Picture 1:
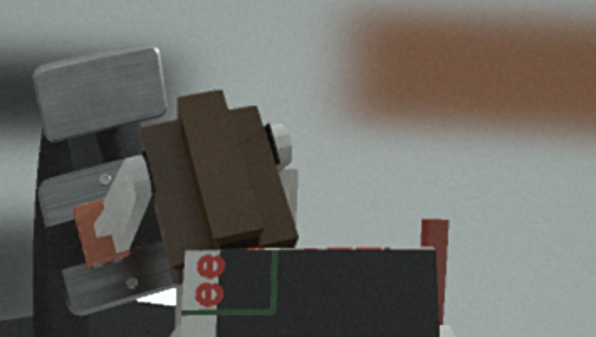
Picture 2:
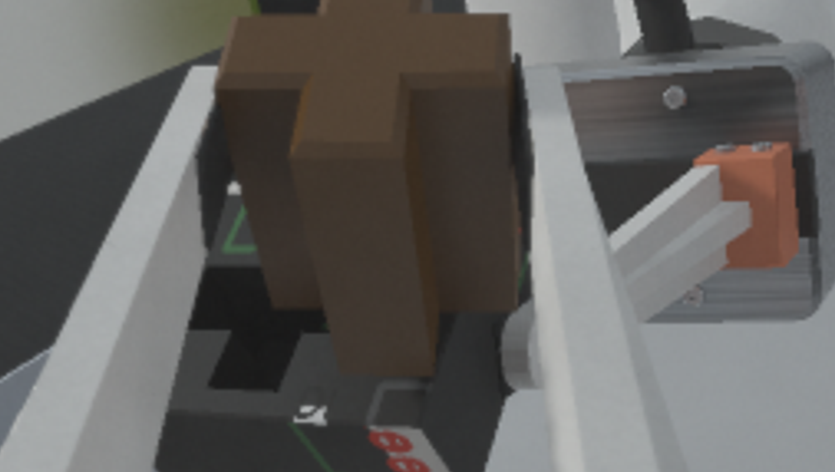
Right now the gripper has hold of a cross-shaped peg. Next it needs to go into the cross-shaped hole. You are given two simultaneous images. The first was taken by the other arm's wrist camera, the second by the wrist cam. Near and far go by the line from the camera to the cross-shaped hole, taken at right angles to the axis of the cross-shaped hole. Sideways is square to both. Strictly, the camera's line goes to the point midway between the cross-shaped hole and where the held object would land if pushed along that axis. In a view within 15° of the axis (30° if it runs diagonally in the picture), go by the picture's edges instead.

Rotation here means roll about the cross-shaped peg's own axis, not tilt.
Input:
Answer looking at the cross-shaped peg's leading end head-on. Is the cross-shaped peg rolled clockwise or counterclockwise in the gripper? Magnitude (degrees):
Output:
4 degrees counterclockwise
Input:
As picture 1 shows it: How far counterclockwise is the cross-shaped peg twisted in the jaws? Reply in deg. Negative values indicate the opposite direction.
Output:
4
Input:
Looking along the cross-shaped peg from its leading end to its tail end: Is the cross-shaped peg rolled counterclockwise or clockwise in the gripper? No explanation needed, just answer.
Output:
Counterclockwise
